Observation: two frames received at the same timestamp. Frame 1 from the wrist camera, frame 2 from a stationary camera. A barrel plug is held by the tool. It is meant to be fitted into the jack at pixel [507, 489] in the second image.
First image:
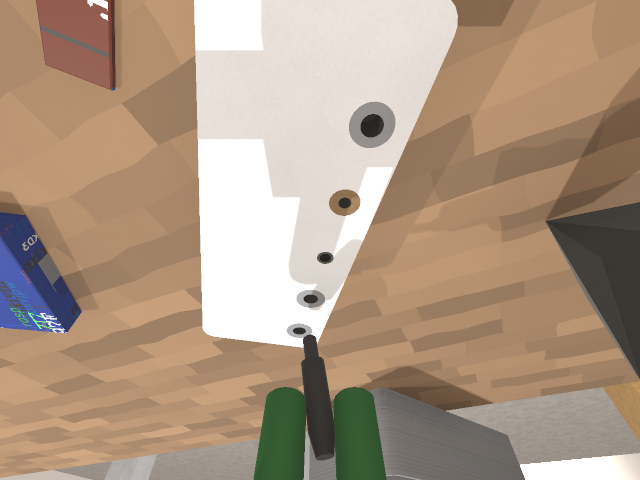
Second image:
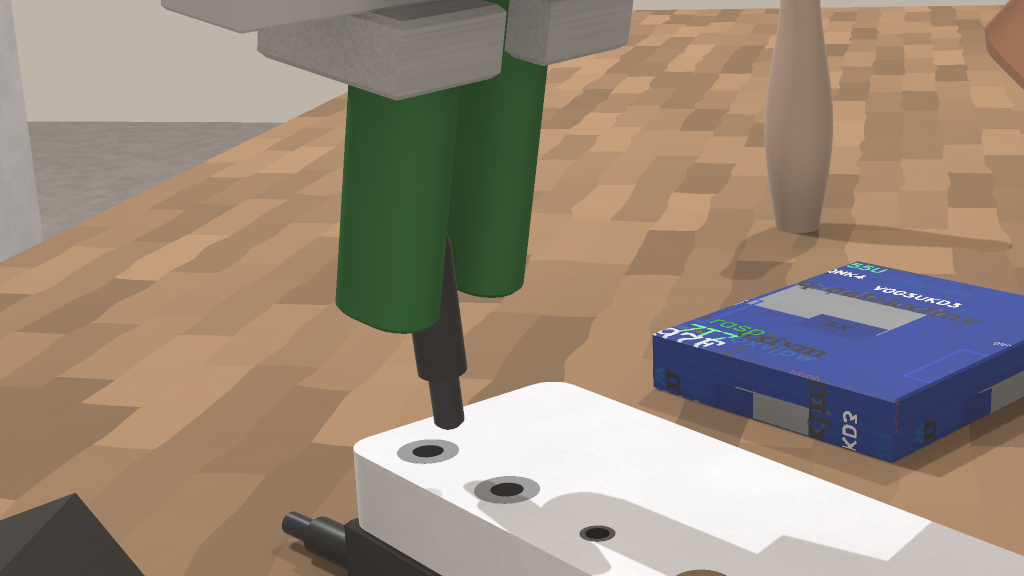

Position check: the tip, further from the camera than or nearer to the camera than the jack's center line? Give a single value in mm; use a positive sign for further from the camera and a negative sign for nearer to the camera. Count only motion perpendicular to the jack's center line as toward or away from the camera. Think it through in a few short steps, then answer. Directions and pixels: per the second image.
The second image: tip at [450, 424], jack at [507, 489]
The first image: tip at [309, 337], jack at [310, 299]
Let g be the gap along the axis, d the offset away from the second image's camera, and s the offset to the right in the second image
s ≈ -9.5 mm
In the second image it looks 12.0 mm out along the axis: 0.91 g + 0.41 d + 0.01 s = 12.0
In the first image it looks -0.2 mm across the axis (right is positive): -0.74 d - 0.68 s = -0.2
Solving: g = 9.2 mm, d = 9.0 mm
Answer: +9.0
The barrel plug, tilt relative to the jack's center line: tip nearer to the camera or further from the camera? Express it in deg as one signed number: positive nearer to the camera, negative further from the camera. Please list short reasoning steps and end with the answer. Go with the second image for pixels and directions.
Tip at [450, 424]
10 mm back along its center line: [443, 374]
If it were straight, that would be at [447, 371]
The difference has a component of 2.5 px nearer to the camera
At about 1.92 px/mm, that's 2.5 / 1.92 = 1.3 mm
Its tail end leans asin(1.3 / 10) = 7° that way, so its tip points further from the camera
Answer: -7
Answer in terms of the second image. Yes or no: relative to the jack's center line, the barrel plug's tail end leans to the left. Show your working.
Tip at [450, 424]
10 mm back along its center line: [443, 374]
If it were straight, that would be at [447, 371]
The difference has a component of 3.9 px to the left
At about 5.67 px/mm, that's 3.9 / 5.67 = 0.7 mm
Its tail end leans asin(0.7 / 10) = 4° that way, so its tip points to the right
Answer: Yes
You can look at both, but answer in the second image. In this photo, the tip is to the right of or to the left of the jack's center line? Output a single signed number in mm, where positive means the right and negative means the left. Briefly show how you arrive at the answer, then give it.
Tip at [450, 424], jack at [507, 489]
Gap along the axis ≈ 9.3 mm
Pushed straight in, it lands at [452, 472]
Its miss has a component of 53.3 px to the left
Scale that way ≈ 5.63 px/mm
Offset = 53.3 / 5.63 = 9.5 mm
Answer: -9.5
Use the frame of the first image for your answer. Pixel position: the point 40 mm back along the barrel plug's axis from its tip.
[324, 451]
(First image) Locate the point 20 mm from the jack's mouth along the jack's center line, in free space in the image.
[309, 344]
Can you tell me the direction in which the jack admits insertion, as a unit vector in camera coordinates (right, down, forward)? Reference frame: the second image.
[0.04, 0.96, 0.29]
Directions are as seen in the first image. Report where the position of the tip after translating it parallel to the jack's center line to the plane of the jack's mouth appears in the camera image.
[309, 317]
